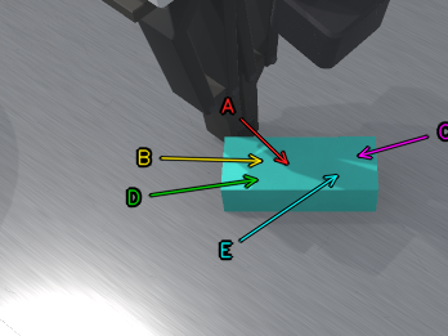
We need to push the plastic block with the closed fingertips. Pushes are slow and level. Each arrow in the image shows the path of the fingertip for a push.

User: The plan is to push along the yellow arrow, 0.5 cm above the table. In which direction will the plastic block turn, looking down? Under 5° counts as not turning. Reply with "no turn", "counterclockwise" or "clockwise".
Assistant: clockwise
